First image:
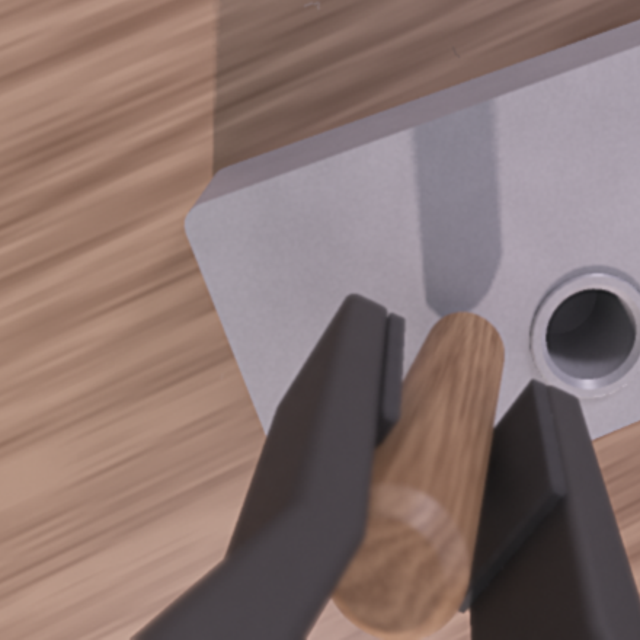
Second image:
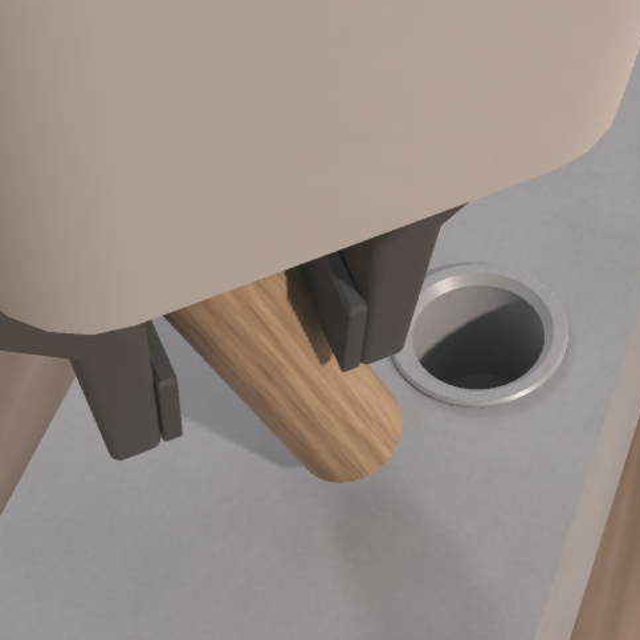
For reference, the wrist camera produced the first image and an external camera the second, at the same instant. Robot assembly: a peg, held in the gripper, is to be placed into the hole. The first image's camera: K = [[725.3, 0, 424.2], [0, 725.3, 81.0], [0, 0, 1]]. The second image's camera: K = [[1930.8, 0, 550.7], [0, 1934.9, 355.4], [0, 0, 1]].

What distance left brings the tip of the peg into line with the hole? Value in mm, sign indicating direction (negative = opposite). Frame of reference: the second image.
-16.9

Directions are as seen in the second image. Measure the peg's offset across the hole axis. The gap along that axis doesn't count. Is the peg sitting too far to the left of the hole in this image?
Yes

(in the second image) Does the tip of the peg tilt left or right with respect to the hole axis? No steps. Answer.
right

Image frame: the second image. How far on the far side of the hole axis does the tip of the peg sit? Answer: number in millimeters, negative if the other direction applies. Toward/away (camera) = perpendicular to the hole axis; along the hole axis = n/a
-18.4

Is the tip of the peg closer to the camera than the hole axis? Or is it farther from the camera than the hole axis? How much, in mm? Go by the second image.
closer, 18.4 mm

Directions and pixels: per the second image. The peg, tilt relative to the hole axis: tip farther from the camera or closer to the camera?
farther
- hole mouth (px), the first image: x=593, y=337
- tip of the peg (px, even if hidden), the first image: x=465, y=349
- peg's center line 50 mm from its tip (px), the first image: x=415, y=495
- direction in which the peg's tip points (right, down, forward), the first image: [0.16, 0.05, 0.99]
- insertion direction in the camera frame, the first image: [-0.14, -0.09, 0.99]
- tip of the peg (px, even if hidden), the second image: x=354, y=437
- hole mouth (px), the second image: x=478, y=330
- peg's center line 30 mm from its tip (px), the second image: x=259, y=326
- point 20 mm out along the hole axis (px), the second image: x=474, y=230
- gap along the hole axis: 3.6 mm
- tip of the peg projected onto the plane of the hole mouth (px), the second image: x=356, y=454
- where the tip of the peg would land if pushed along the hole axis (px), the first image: x=461, y=340
